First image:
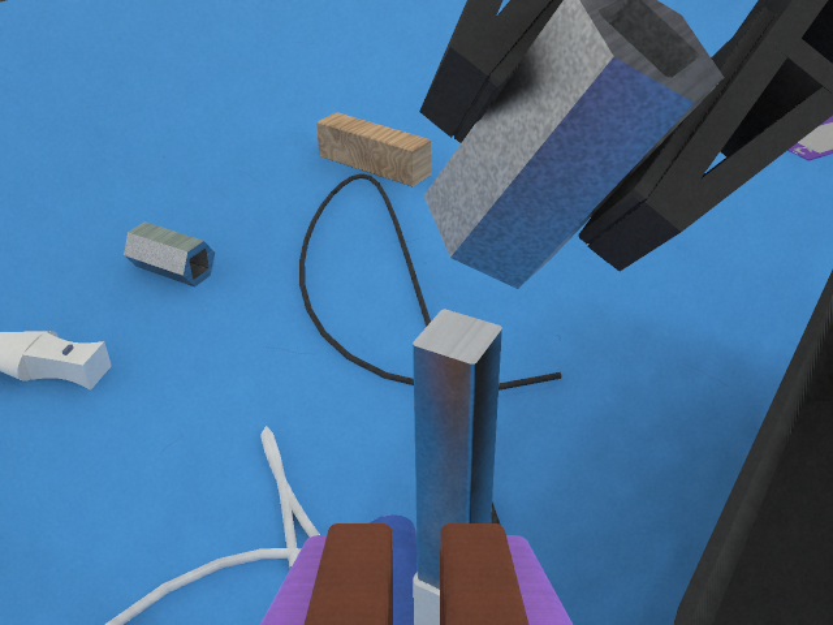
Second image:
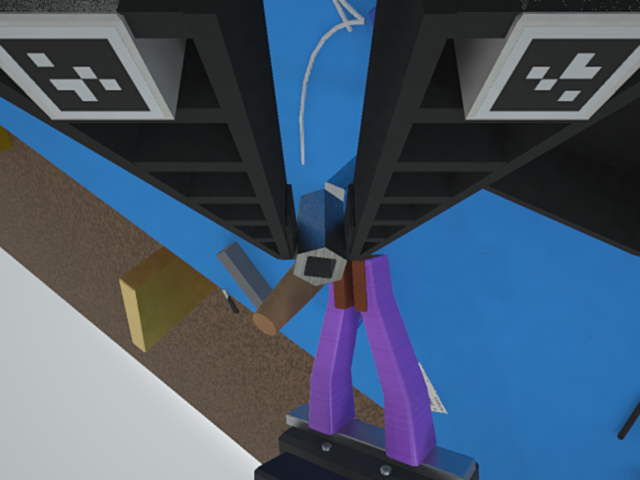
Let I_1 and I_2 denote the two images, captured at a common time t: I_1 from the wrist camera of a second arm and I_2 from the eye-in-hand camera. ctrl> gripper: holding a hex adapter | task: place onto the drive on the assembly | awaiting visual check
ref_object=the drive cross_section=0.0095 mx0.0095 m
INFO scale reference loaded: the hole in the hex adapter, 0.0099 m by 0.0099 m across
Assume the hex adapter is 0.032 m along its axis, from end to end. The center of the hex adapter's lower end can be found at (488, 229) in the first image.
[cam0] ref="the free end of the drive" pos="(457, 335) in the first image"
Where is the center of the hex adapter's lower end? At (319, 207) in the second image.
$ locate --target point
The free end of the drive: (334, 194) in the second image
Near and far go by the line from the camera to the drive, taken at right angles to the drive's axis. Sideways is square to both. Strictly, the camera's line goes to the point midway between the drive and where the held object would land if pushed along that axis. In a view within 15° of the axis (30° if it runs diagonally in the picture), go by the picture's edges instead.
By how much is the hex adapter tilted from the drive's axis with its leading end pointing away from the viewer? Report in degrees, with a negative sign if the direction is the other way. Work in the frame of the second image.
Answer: 18

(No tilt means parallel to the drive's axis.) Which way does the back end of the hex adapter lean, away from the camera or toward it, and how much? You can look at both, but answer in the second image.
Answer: Toward the camera, 18 degrees.

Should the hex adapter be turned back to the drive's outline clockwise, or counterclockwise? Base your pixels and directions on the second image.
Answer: counterclockwise

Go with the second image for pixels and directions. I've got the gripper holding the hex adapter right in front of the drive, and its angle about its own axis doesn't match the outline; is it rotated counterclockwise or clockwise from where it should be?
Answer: It's rotated 6° clockwise from where it should be.

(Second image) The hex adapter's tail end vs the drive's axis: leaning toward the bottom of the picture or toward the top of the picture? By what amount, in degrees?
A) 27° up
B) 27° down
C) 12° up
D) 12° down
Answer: B

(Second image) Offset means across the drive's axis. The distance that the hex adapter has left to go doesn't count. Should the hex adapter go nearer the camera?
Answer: No

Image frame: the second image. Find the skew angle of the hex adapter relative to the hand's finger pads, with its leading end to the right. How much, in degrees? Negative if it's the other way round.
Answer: 0
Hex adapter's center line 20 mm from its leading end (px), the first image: (579, 119)
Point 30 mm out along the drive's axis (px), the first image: (461, 130)
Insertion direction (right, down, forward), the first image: [0.01, 0.81, 0.59]
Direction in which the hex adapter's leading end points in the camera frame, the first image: [-0.45, 0.55, 0.70]
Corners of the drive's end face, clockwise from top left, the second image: (325, 181), (344, 189), (342, 207), (323, 199)
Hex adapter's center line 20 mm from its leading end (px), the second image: (319, 242)
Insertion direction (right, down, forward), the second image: [0.53, -0.55, 0.64]
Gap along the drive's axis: 15.4 mm
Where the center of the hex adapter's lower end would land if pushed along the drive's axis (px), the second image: (339, 189)
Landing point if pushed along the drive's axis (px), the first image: (484, 324)
